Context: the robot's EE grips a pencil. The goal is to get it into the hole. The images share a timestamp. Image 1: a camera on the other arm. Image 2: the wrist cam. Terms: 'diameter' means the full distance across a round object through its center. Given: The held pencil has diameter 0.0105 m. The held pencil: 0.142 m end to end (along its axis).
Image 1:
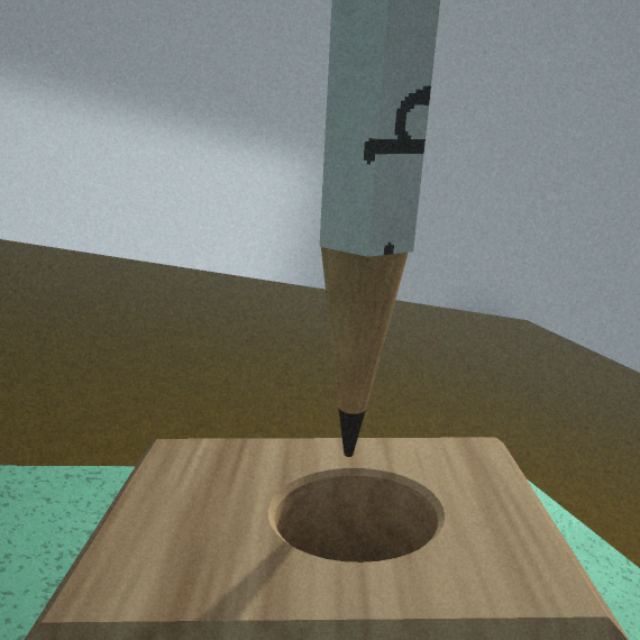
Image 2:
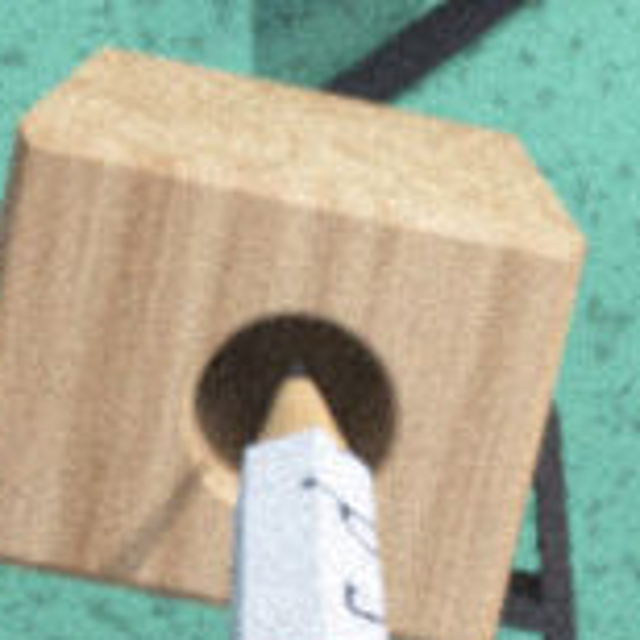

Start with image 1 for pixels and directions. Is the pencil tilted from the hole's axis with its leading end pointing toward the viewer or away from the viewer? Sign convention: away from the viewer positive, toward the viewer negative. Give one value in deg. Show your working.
If it were straight, the pencil would be seen about 64° from end-on
It's seen about 56° from end-on
Its rear end leans 64 - 56 = 8° toward the viewer, so its leading end points away from the viewer
Answer: 8
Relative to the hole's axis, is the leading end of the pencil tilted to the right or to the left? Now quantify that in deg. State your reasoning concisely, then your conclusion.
Leading end at x=348, y=454
30 mm back along its center line: x=368, y=194
If it were straight, that would be at x=350, y=189
The difference has a component of 18.0 px to the right
At about 9.89 px/mm, that's 18.0 / 9.89 = 1.8 mm
Its rear end leans asin(1.8 / 30) = 3° that way, so its leading end points to the left
Answer: Left, 3°
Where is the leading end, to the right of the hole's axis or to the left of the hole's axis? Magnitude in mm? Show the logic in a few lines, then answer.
Leading end at x=348, y=454, hole at x=356, y=508
Gap along the axis ≈ 4.0 mm
Pushed straight in, it lands at x=348, y=485
Its miss has a component of 8.1 px to the left
Scale that way ≈ 8.85 px/mm
Offset = 8.1 / 8.85 = 0.9 mm
Answer: Left, 0.9 mm
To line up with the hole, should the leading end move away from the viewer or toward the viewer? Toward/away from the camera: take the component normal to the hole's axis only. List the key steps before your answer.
Image 1: leading end at x=348, y=454, hole at x=356, y=508
Image 2: leading end at x=296, y=369, hole at x=292, y=417
Let g be the gap along the axis, d the offset away from image 1's camera, and s the offset to the right in image 1
s ≈ -0.9 mm
In image 1 it looks 6.0 mm out along the axis: 0.86 g + 0.5 d = 6.0
In image 2 it looks -4.0 mm out along the axis: 0.24 g - 0.95 d + 0.19 s = -4.0
Solving: g = 4.0 mm, d = 5.1 mm
Answer: Toward
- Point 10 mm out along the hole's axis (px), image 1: x=357, y=423
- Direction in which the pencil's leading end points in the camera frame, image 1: [-0.06, 0.93, 0.37]
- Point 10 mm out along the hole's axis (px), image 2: x=291, y=446
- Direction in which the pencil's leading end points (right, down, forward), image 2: [-0.05, -0.36, 0.93]
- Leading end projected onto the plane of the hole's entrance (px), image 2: x=296, y=359
